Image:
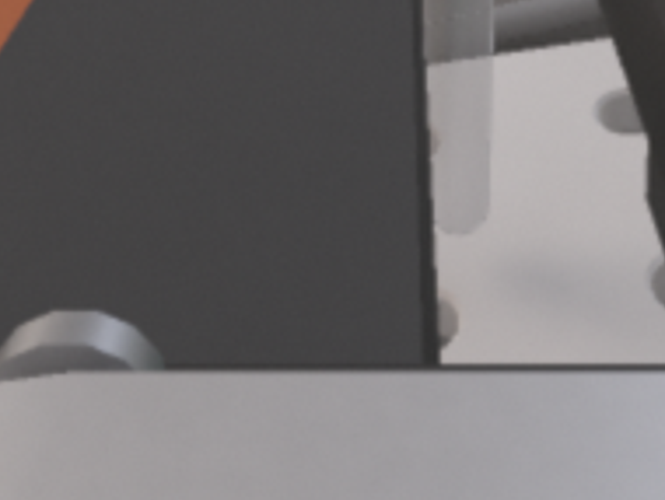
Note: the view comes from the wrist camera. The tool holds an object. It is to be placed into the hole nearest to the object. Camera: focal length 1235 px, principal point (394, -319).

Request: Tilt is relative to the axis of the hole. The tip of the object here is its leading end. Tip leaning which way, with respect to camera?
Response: Toward the camera.
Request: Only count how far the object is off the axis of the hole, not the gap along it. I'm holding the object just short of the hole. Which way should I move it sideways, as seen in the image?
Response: Left.
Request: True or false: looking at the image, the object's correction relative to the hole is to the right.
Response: False
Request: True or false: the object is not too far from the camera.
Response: False
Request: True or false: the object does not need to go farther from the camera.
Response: True
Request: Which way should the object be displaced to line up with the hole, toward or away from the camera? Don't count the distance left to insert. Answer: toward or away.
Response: toward
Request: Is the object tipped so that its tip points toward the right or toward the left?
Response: Its tip points toward the left.
